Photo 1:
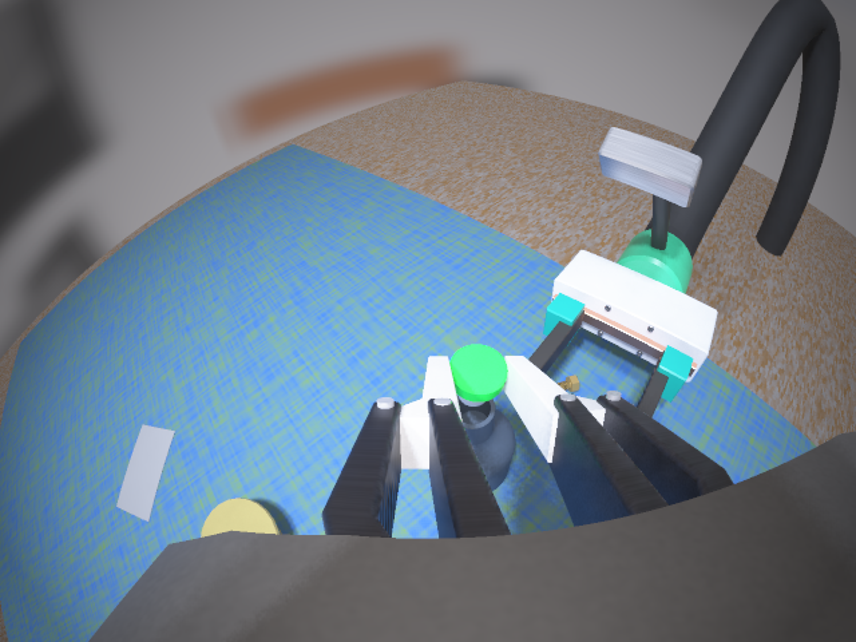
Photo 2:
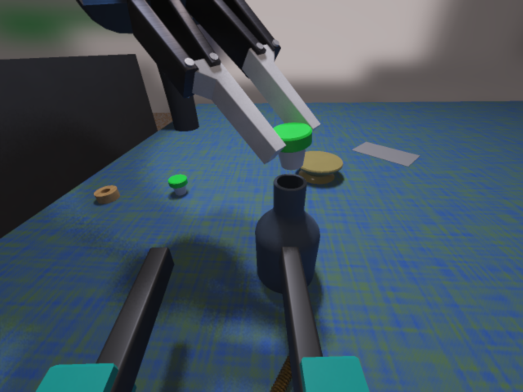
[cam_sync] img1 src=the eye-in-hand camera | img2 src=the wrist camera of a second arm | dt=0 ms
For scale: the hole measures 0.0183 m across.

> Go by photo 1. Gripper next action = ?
Swing the grasped workpiece's upper end 7 degrees left, pivoting on its leading end. Move the grasped workpiece 1 mm toward the camera. Then push it straight in.
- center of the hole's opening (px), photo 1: [472, 407]
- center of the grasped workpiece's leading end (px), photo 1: [473, 393]
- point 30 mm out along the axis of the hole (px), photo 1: [471, 377]
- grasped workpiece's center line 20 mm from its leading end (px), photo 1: [478, 371]
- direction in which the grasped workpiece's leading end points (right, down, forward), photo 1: [0.00, 0.63, 0.77]
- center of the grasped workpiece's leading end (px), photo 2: [292, 164]
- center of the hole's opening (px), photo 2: [290, 181]
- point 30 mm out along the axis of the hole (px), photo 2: [292, 139]
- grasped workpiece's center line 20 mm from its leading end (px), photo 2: [290, 135]
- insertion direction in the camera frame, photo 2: [0.02, 0.84, 0.55]
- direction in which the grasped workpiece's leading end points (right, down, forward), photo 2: [0.13, 0.79, 0.60]
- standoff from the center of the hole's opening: 14 mm
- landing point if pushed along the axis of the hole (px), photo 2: [290, 182]
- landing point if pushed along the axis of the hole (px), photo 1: [473, 406]
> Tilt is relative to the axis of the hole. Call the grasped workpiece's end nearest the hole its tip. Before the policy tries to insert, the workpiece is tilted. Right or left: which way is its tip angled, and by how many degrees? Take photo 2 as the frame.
Right, 5 degrees
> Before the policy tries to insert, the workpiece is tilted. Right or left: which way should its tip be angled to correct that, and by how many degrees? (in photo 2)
Left, 5 degrees
